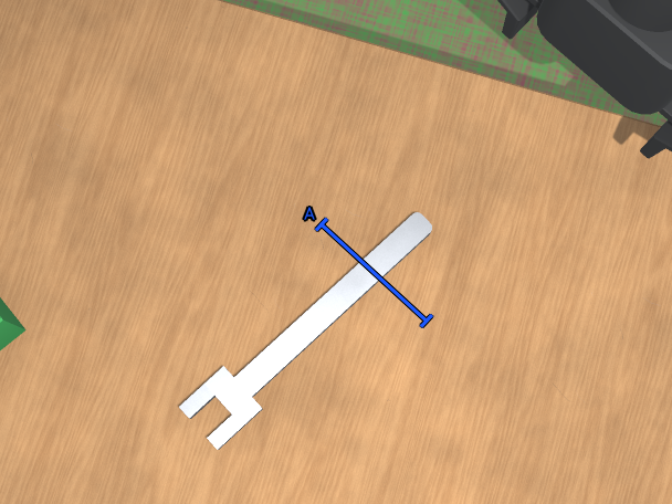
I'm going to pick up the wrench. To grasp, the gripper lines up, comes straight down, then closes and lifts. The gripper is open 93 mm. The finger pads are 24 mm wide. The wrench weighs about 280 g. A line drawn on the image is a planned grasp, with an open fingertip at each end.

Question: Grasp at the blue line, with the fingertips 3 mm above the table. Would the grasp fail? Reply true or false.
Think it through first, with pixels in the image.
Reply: Open fingertips: (321, 224) and (426, 320)
Way in: clear.
The fingers overlap it by 7 mm from their tips.
Width at the pads: 17 mm
Once gripped, the pads press on it head-on.
Weight: about 280 g
Center of mass: (303, 332), 60 mm horizontally from the middle of where it's gripped
The pads can hold that.
Answer: false
